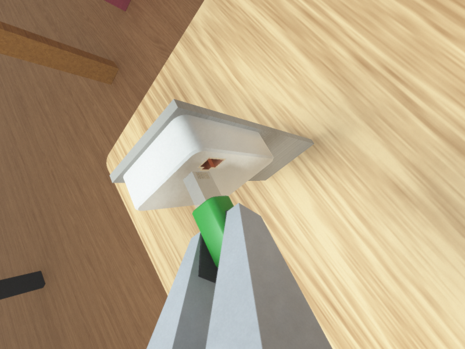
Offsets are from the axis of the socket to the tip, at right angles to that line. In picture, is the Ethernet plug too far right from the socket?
No
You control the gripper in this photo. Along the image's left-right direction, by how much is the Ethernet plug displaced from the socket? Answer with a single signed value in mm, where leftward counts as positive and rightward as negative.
+9.4 mm
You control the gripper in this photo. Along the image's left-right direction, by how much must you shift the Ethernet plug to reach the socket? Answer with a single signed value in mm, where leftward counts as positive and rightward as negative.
-9.4 mm
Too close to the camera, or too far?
Too close.
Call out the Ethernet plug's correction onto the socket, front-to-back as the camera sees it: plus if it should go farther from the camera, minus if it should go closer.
+13.9 mm
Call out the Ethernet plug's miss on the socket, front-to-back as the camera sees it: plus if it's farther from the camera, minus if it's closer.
-13.9 mm
